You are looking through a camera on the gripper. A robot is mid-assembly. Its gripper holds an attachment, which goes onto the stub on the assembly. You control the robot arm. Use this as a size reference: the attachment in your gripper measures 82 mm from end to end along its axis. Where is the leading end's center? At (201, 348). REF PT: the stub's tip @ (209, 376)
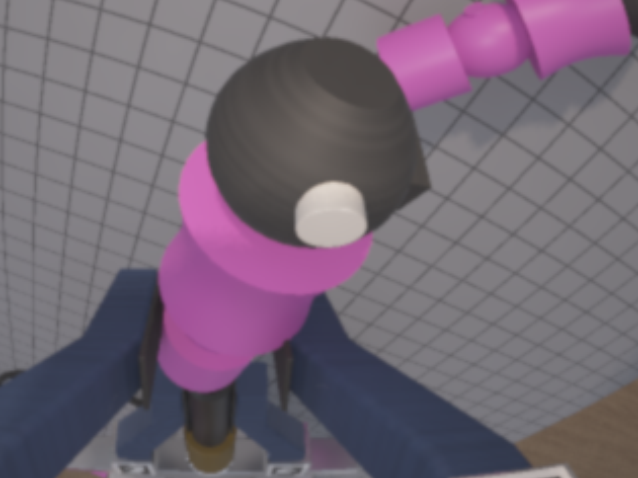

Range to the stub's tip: 13.7 cm
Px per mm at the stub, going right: 3.8
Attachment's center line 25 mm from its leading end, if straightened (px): (198, 285)

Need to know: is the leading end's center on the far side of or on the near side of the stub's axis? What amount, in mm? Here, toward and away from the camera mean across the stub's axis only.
1.8 mm to the near side

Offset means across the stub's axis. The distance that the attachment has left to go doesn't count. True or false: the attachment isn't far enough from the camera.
True

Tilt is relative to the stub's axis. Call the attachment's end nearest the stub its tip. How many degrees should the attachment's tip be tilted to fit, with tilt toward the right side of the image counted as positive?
10.8°

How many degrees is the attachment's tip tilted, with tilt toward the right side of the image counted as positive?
-10.8°
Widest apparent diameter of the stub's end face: 39 px
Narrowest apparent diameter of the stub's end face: 35 px

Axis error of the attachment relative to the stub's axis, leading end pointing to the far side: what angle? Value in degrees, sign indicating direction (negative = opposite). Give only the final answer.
+9.4

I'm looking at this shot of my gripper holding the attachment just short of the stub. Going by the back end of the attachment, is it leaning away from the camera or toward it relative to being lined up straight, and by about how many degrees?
Toward the camera, 9.4°
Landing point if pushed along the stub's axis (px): (202, 383)
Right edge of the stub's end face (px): (228, 376)
